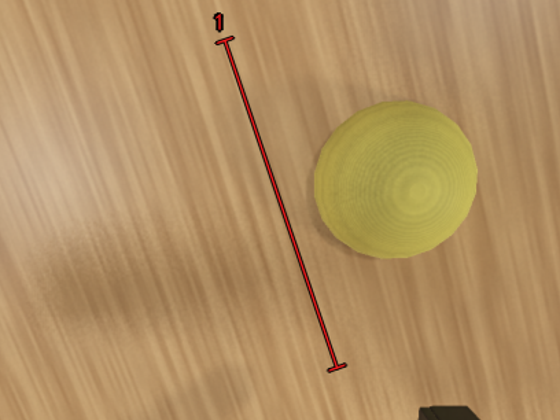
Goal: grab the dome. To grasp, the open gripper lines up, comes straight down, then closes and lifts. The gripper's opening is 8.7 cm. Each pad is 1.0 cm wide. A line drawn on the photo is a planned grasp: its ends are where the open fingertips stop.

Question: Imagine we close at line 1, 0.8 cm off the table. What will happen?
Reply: The fingers miss it, and close on air.
